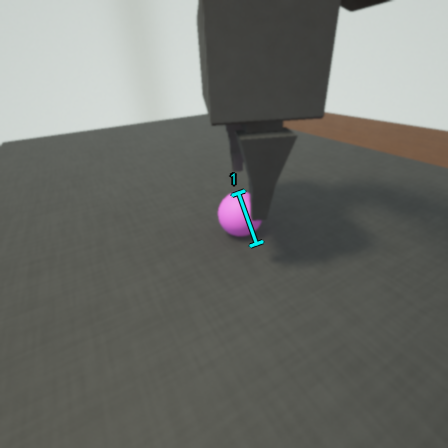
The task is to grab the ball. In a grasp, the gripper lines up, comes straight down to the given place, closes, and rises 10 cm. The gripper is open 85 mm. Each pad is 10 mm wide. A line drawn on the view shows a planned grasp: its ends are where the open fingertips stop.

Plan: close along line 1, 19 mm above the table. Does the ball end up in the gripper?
Yes
